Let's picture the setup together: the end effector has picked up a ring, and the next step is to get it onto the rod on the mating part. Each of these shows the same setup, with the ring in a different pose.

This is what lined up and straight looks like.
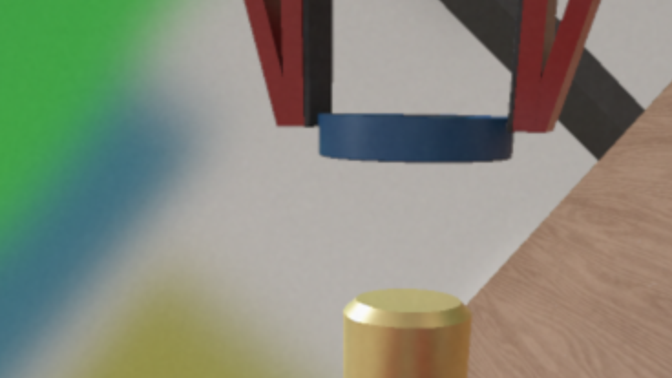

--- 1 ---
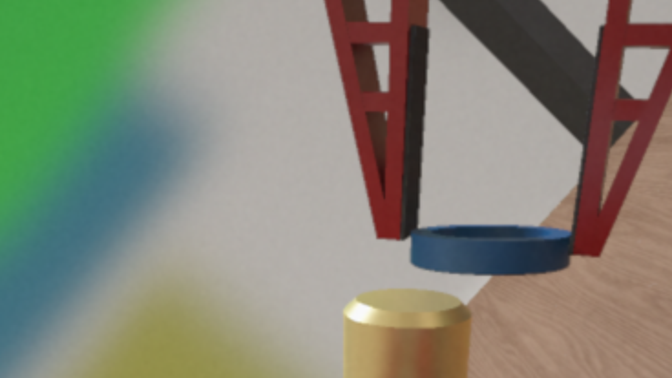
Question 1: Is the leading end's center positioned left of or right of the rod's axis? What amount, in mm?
13.9 mm right
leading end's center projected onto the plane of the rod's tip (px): [487, 275]

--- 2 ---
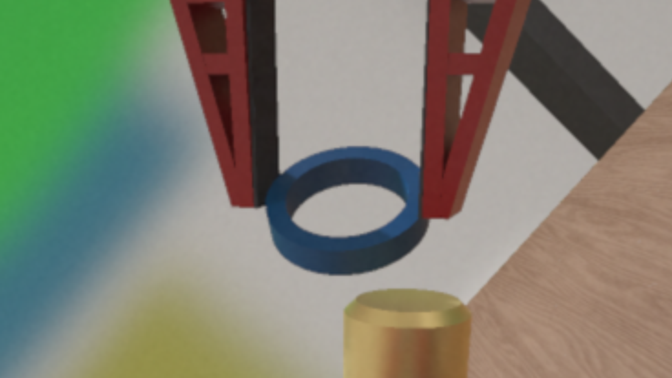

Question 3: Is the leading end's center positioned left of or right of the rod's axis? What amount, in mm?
10.7 mm left
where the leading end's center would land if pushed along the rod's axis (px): [349, 272]

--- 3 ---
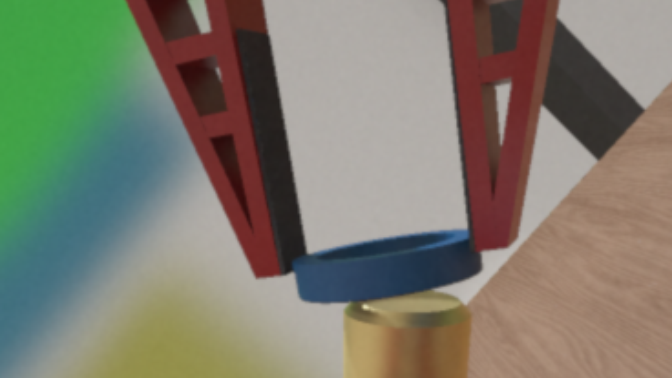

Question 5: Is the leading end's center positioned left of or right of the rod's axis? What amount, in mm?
3.1 mm left
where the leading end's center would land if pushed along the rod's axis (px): [389, 303]

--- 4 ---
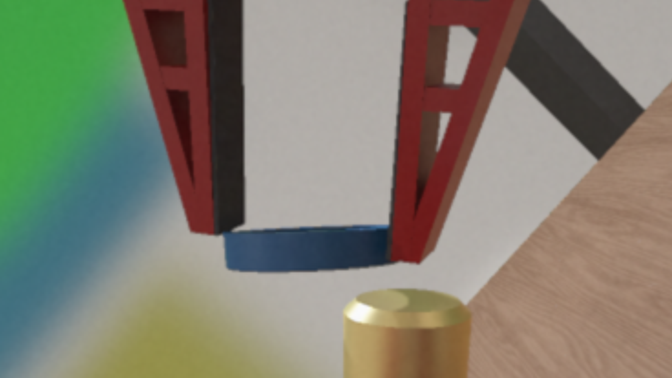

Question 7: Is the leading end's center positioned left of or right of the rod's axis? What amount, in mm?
16.2 mm left
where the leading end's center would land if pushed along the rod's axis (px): [313, 290]

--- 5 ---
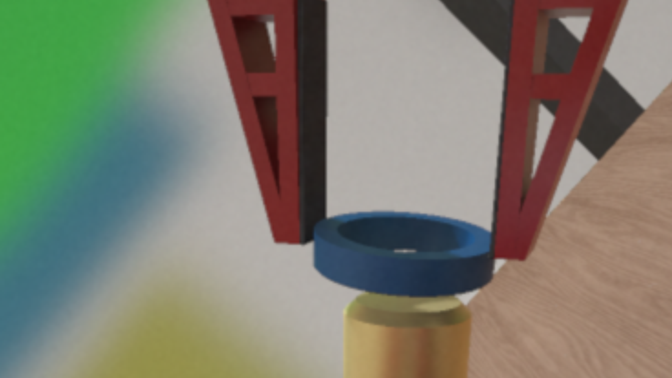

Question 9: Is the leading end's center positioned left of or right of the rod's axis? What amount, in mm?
1.1 mm left
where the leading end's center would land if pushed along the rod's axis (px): [401, 297]

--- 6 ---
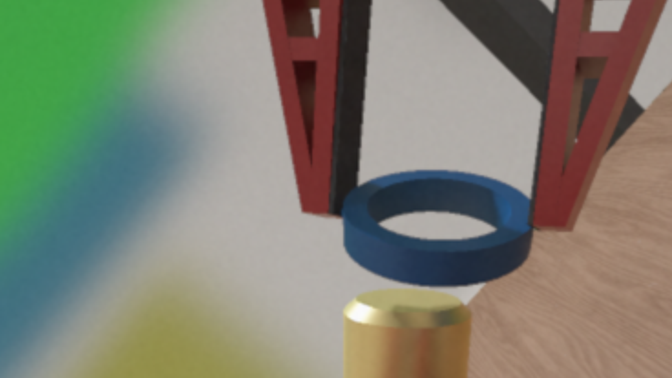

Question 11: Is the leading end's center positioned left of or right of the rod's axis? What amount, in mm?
4.1 mm right
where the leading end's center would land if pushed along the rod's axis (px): [432, 301]

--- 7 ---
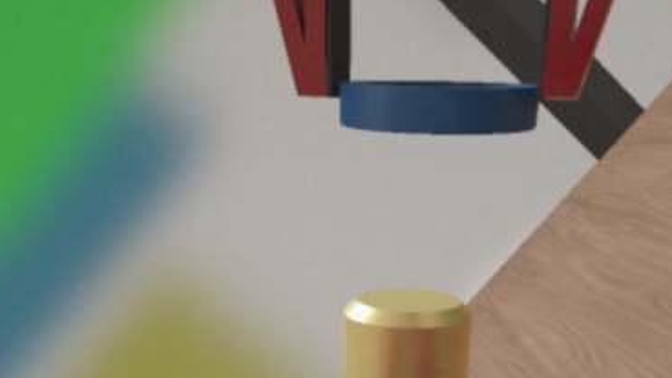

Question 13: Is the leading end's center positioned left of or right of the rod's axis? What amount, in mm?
3.2 mm right
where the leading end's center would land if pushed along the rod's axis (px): [427, 299]
